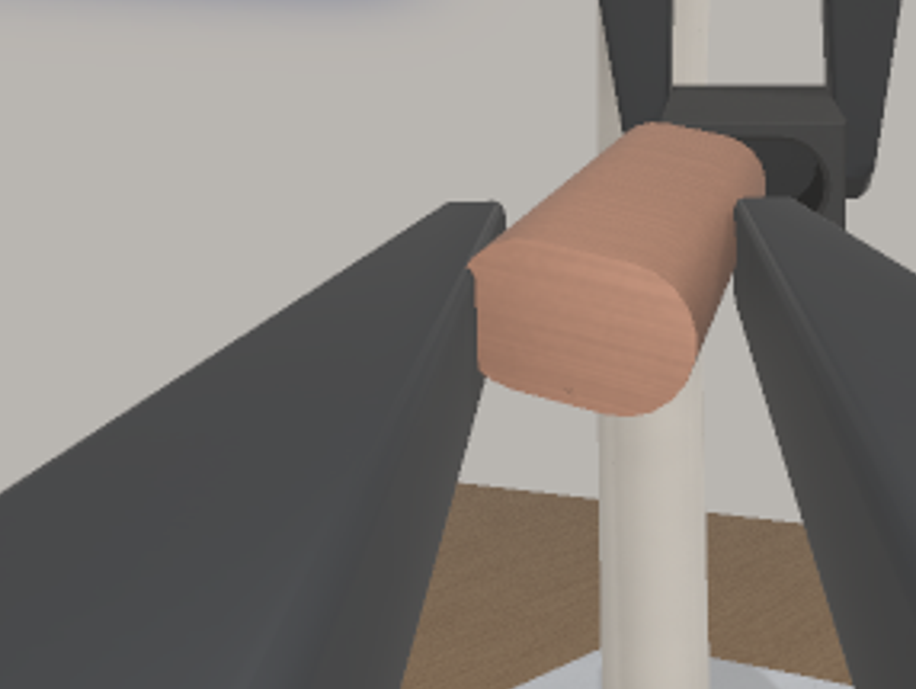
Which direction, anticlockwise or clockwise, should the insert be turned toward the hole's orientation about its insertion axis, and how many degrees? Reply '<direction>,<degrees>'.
anticlockwise,11
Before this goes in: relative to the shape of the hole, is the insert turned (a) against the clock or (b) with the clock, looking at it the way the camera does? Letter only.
b
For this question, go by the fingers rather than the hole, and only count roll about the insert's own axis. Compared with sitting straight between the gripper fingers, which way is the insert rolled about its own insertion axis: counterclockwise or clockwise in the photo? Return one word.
clockwise
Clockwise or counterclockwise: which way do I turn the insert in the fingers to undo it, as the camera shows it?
counterclockwise
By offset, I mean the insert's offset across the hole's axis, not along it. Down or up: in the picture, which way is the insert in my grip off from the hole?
up
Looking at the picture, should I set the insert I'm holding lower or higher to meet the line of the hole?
lower
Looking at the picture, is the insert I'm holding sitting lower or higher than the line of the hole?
higher
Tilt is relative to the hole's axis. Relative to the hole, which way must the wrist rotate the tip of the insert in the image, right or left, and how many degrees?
Left, 7 degrees
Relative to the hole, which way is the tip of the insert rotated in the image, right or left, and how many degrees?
Right, 7 degrees
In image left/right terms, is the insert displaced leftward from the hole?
Yes
